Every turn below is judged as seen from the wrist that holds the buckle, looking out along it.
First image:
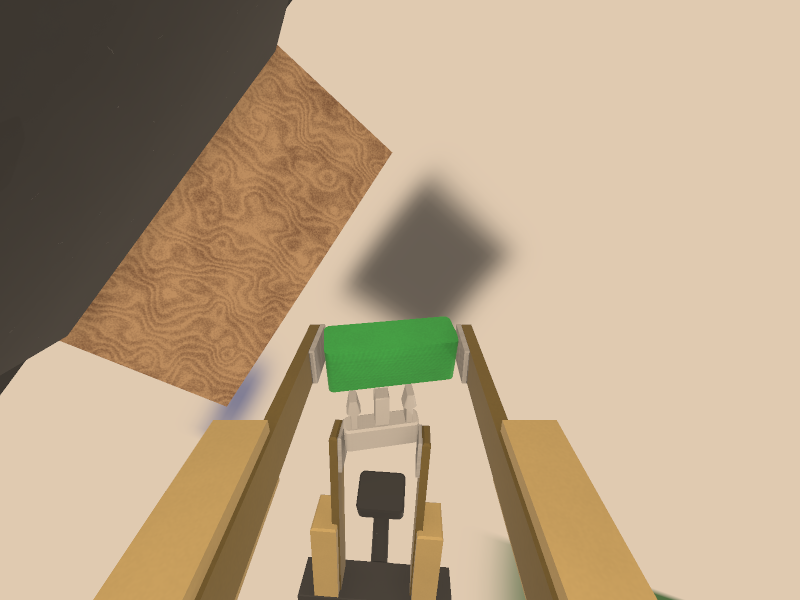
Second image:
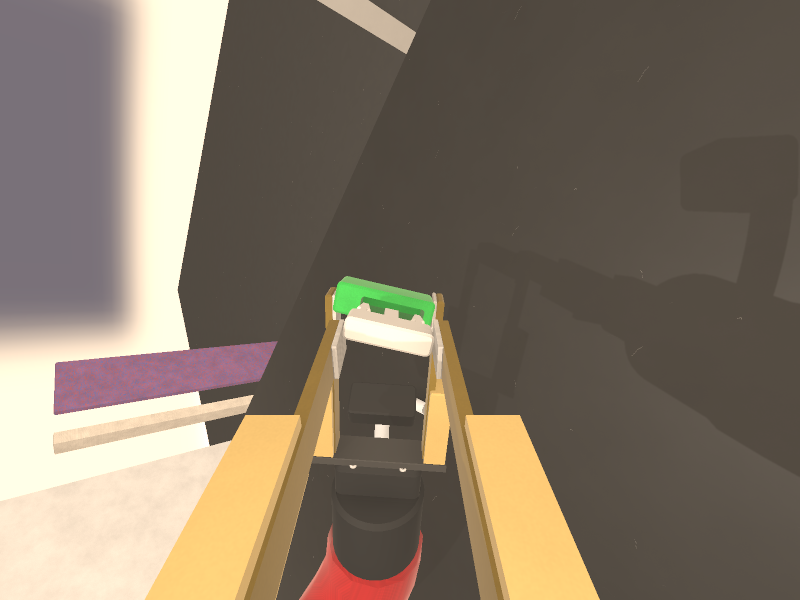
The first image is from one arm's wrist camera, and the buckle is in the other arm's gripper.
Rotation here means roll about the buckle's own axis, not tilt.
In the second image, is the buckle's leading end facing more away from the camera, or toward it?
away

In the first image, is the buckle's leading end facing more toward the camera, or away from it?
toward

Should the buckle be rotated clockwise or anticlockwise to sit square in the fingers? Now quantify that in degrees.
13° anticlockwise

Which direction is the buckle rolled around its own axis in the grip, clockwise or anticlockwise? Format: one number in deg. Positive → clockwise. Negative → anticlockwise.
13
